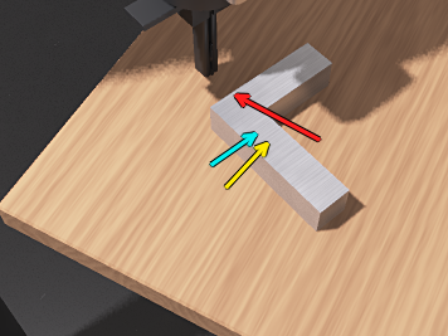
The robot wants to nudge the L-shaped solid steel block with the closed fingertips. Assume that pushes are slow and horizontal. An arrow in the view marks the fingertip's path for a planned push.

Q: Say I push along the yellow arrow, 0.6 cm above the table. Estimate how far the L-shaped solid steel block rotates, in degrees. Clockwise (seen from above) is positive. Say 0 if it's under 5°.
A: 0
